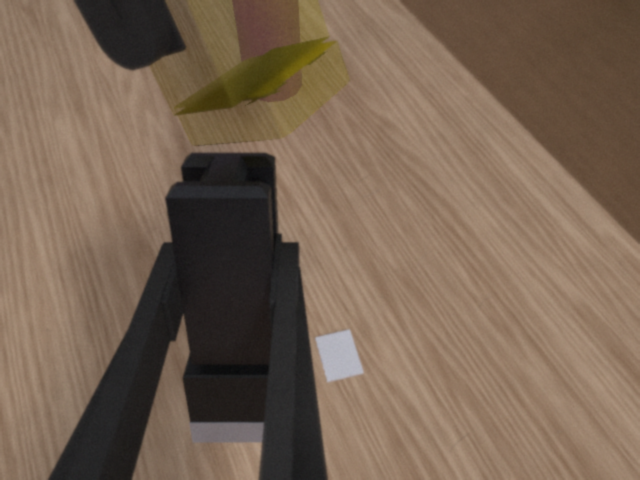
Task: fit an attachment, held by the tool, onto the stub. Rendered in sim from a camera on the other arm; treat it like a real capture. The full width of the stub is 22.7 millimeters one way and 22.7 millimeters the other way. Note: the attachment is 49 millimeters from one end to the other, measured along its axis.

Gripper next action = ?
Tilt the attachment's back end 19° to the right and 3° nearer to the camera, pivoting on its leading end. Roll it 33° anticlockwise, as seen from its back end. Shift the attachment 12 mm to the left and 3 mm nearer to the camera. Then slide it straight on.
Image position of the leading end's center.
x=271, y=113
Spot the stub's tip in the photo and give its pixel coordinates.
x=223, y=168
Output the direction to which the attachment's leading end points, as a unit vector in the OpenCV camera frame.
[0.33, 0.81, 0.49]
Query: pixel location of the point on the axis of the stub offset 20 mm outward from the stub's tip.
x=215, y=83
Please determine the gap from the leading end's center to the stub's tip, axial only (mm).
12
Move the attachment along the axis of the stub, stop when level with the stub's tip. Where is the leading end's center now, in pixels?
x=273, y=159
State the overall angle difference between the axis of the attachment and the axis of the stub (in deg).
19
